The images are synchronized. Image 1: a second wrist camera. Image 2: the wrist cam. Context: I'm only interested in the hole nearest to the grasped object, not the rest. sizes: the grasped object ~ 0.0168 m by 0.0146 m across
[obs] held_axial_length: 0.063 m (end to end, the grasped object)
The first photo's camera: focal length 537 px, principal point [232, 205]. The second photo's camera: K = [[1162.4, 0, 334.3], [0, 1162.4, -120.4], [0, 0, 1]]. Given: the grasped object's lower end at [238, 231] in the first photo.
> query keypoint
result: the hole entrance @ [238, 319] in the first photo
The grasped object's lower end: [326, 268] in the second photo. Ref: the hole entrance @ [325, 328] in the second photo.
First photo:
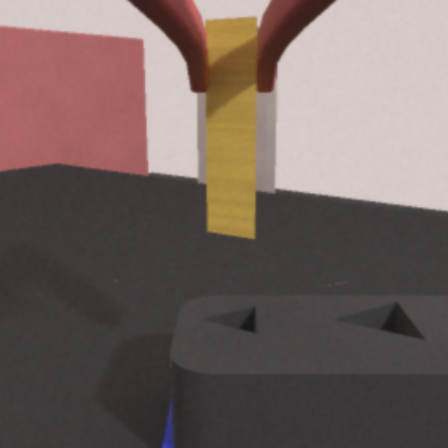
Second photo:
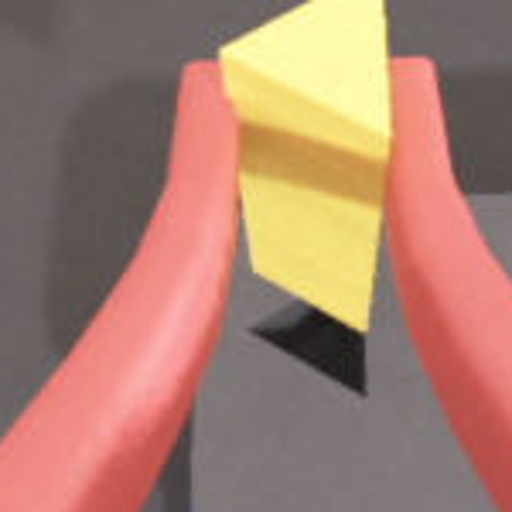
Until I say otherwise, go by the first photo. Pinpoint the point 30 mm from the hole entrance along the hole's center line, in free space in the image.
[238, 230]

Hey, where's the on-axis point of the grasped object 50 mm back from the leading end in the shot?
[238, 67]

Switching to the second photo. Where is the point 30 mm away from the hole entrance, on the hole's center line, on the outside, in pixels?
[326, 268]

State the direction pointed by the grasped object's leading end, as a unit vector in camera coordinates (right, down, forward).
[-0.01, 0.58, 0.82]

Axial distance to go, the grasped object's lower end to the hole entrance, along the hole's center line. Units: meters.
0.030 m

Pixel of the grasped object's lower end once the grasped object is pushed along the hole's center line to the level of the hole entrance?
[325, 328]

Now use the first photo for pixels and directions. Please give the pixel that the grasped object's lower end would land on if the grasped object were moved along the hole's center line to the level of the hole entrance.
[238, 319]

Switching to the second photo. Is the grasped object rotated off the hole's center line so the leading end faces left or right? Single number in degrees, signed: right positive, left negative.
0
